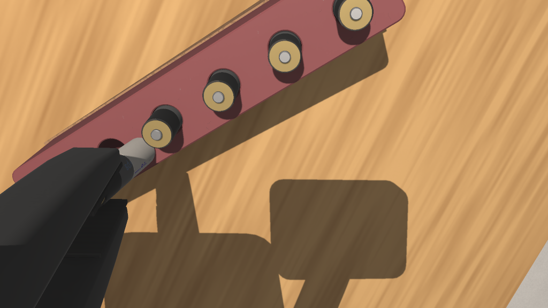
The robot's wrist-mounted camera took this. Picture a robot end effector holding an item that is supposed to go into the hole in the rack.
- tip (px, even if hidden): (141, 151)
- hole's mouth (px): (112, 153)
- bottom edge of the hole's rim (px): (114, 167)
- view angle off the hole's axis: 29 deg
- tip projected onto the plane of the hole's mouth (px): (141, 150)
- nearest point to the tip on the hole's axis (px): (112, 154)
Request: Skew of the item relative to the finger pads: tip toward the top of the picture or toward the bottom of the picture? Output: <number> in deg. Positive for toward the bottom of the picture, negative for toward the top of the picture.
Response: 12
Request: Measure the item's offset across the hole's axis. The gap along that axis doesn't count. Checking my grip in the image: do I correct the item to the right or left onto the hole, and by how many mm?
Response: Left, 10.7 mm
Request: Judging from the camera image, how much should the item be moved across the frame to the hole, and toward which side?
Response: 10.7 mm toward the left
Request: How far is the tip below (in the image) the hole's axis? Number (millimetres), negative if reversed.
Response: -1.2
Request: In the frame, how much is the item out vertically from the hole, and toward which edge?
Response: 1.2 mm, toward the top edge
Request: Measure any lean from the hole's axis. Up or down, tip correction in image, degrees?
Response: Up 7°
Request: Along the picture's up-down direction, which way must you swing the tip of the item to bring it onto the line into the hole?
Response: Upward
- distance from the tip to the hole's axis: 10.8 mm
